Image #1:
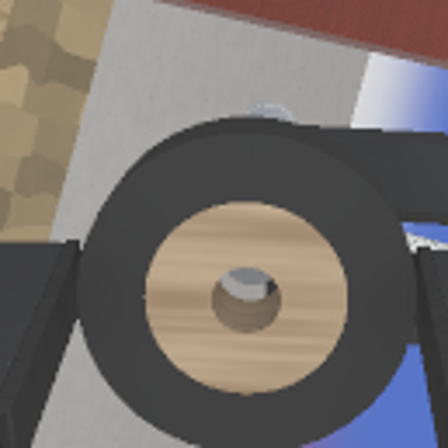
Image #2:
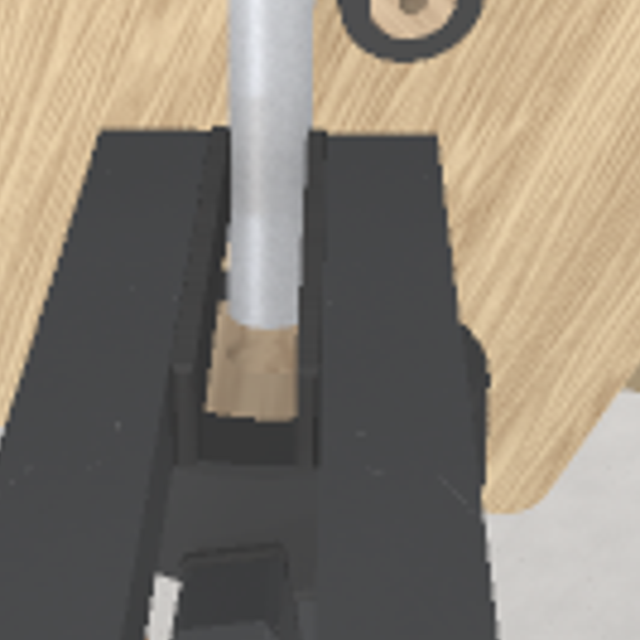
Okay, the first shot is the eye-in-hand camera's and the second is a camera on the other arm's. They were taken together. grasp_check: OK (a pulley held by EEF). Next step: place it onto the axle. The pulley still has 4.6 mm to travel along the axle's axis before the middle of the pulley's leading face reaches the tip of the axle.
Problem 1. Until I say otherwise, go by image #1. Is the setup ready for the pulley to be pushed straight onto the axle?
Yes. It's lined up and straight, so slide it straight on.

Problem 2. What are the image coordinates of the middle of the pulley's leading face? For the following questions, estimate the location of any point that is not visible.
(250, 270)

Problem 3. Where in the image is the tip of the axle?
(251, 258)

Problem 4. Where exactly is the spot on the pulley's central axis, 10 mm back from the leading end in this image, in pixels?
(246, 295)

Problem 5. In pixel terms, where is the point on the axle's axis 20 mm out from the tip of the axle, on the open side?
(244, 308)

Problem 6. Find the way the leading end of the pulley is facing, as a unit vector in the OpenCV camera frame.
[0.02, -0.27, 0.96]

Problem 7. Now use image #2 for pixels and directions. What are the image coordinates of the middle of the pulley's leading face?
(270, 352)

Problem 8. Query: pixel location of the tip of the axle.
(269, 310)

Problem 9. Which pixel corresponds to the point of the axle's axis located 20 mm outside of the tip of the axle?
(268, 488)

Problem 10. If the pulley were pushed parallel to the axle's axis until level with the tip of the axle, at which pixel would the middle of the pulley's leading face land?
(271, 310)

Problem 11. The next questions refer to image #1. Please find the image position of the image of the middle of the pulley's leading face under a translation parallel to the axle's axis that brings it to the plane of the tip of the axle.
(251, 259)

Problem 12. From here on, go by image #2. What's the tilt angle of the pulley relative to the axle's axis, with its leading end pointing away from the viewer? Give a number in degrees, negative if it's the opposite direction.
0
